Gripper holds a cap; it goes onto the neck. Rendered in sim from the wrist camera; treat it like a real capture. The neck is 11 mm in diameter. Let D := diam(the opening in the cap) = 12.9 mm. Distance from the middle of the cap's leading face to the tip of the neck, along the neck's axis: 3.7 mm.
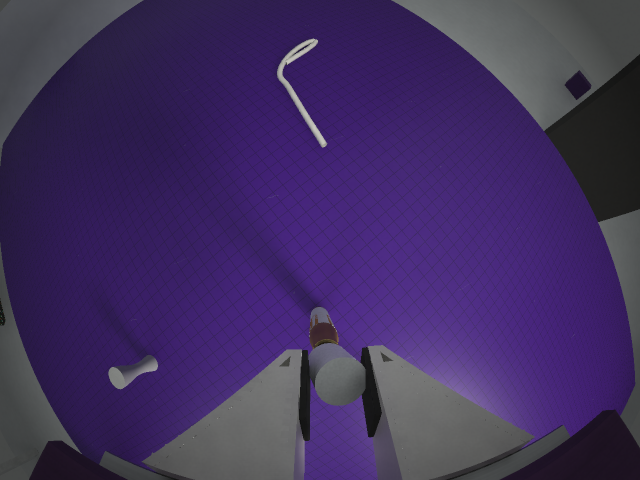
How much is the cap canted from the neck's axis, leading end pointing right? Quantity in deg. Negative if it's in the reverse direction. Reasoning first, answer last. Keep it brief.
Leading end at (328, 363)
20 mm back along its center line: (341, 382)
If it were straight, that would be at (332, 383)
The difference has a component of 9.9 px right
At about 3.42 px/mm, that's 9.9 / 3.42 = 2.9 mm
Its back end leans asin(2.9 / 20) = 8° that way, so its leading end points left
Final answer: -8
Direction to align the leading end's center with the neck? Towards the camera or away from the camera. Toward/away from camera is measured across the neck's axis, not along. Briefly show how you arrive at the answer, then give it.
Leading end at (328, 363), neck at (326, 352)
Gap along the axis ≈ 3.7 mm
Pushed straight on, it lands at (327, 360)
Its miss has a component of 7.8 px away from the camera
Scale that way ≈ 2.43 px/mm
Offset = 7.8 / 2.43 = 3.2 mm
Final answer: towards
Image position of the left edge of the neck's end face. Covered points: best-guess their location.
(312, 355)
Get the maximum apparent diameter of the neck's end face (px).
29 px
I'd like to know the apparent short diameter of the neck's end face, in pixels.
27 px
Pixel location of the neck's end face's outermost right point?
(340, 350)
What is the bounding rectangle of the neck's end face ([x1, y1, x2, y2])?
[312, 339, 341, 365]
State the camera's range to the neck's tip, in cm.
9.9 cm
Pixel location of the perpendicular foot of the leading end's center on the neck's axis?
(327, 355)
